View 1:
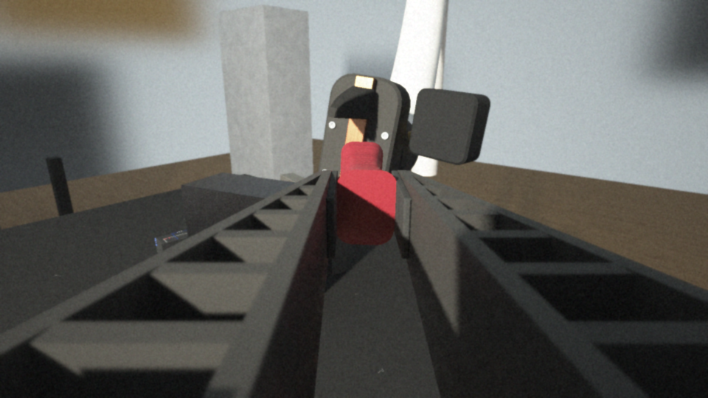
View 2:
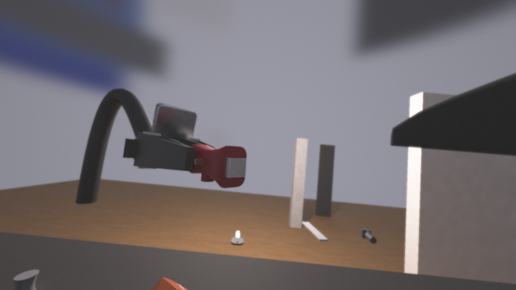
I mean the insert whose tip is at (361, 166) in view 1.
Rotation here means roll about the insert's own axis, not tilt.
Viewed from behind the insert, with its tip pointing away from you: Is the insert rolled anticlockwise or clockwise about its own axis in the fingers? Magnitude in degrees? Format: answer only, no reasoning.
Clockwise, 2°
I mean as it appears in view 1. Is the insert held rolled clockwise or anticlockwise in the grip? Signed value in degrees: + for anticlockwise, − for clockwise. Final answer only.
-2
